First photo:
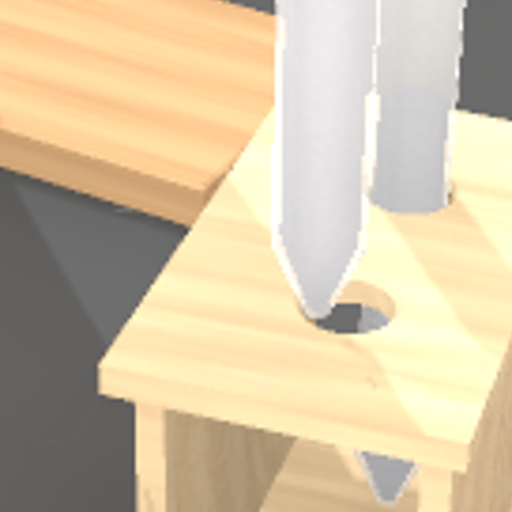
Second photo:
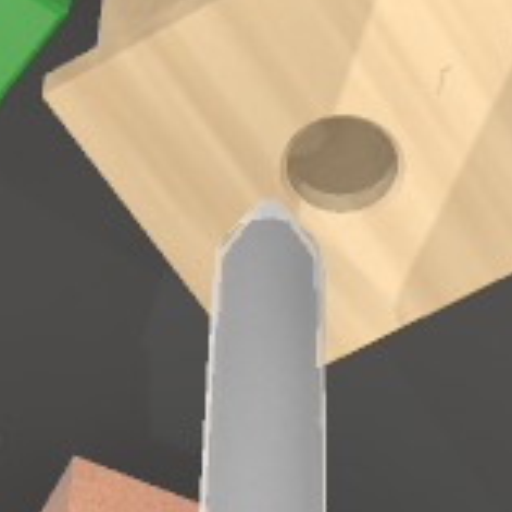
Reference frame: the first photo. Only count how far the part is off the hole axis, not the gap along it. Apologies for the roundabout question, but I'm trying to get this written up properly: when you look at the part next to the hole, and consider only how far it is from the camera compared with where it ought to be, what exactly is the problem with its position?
It's too close to the camera
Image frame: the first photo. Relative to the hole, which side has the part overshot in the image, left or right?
Left
